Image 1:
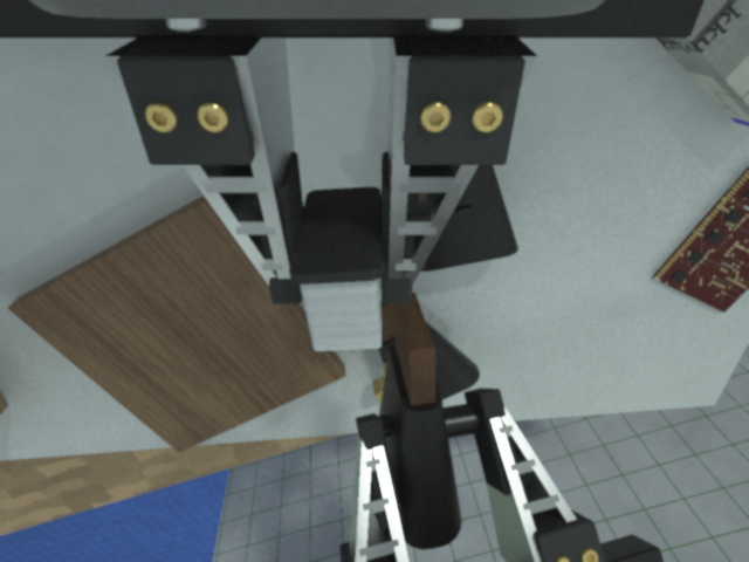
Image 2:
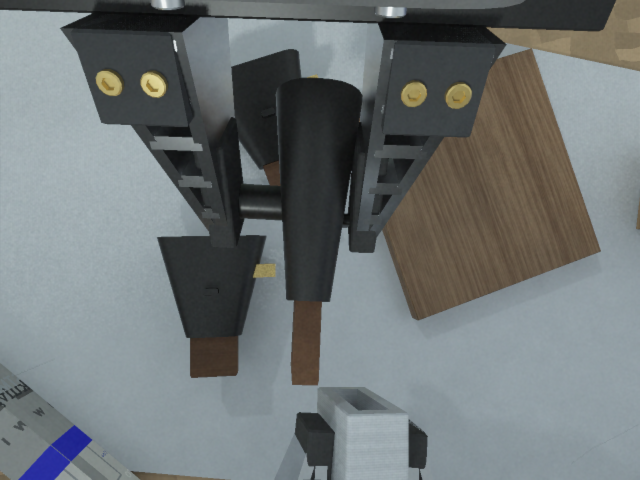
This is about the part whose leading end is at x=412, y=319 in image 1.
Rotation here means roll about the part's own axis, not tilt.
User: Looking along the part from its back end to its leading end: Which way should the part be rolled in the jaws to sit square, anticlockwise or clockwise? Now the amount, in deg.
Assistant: clockwise, 5°
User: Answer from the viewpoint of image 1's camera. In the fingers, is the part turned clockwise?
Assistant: yes
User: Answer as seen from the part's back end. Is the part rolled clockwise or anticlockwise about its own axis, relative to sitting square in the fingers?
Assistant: anticlockwise
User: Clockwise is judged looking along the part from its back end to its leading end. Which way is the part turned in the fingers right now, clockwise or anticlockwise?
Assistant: anticlockwise
